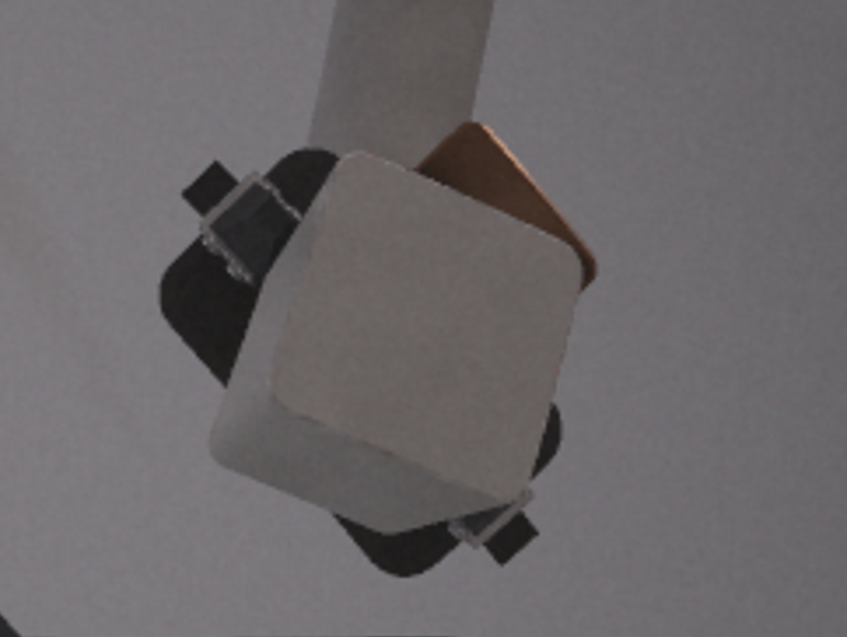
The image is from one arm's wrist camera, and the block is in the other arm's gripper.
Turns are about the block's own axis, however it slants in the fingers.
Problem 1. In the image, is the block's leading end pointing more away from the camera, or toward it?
Toward
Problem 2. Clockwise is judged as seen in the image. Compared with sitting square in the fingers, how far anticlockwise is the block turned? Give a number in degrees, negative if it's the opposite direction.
27.7
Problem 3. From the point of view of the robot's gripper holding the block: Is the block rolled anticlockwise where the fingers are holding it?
No
